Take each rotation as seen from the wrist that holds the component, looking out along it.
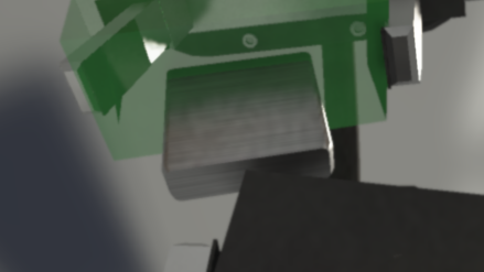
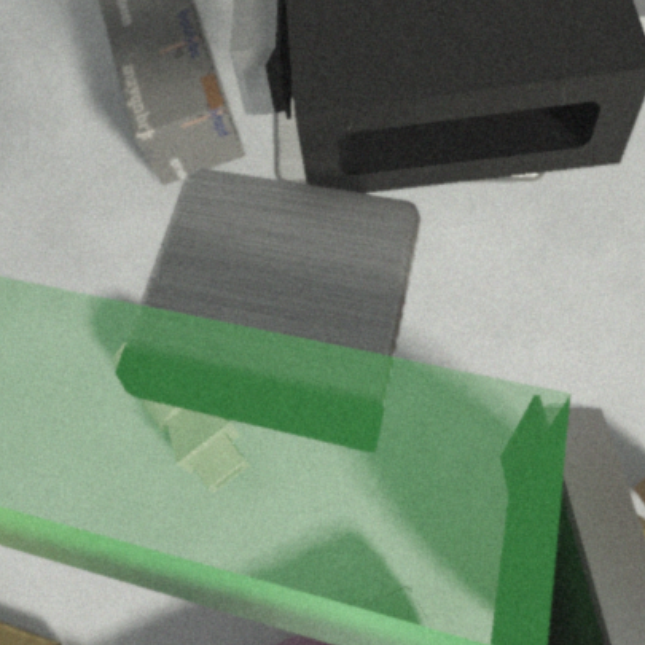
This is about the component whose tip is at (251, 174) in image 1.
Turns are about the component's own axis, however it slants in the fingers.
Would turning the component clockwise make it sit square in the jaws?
Yes
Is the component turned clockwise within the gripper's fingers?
No
